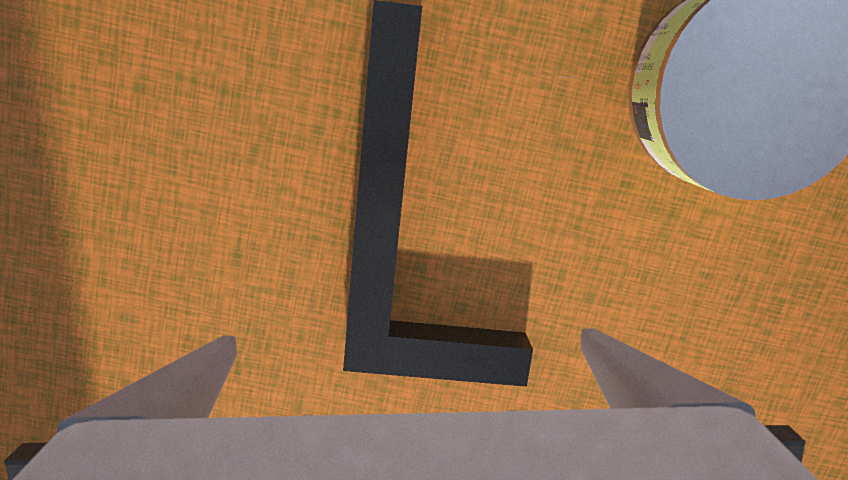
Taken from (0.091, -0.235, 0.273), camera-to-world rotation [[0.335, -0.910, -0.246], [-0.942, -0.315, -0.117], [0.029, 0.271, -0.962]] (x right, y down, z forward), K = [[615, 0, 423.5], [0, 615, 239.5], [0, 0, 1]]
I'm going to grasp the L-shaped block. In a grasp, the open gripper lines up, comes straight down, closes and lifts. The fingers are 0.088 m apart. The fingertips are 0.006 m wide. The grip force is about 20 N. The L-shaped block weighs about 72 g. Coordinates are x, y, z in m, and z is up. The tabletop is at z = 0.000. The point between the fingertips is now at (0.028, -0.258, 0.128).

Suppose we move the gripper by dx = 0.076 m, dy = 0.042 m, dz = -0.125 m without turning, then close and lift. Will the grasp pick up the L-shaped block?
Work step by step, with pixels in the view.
Open fingertips: (264, 22) and (478, 20)
Their height above the table: 0.004 m
Way in: clear.
The fingers overlap it by 0.015 m from their tips.
Width at the pads: 0.018 m
Once gripped, the pads press on it head-on.
Weight: about 72 g
Center of mass: (404, 246), 0.095 m horizontally from the middle of where it's gripped
The pads can hold that.
Answer: Yes.
